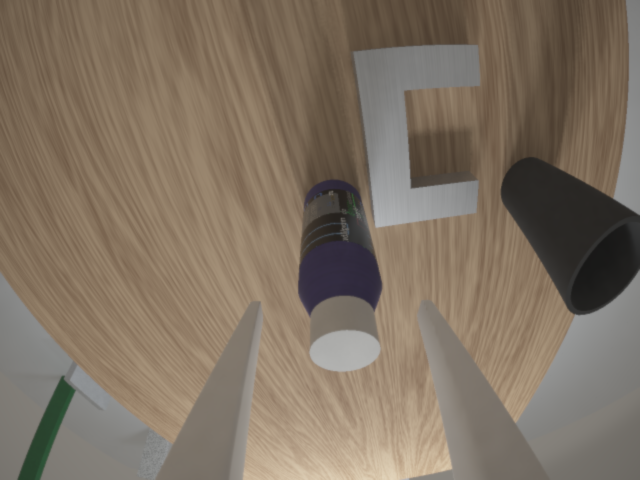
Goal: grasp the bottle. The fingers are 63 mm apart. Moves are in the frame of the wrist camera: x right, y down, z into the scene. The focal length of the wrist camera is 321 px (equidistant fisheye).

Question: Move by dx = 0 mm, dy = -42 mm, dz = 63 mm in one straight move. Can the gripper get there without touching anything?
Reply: Yes
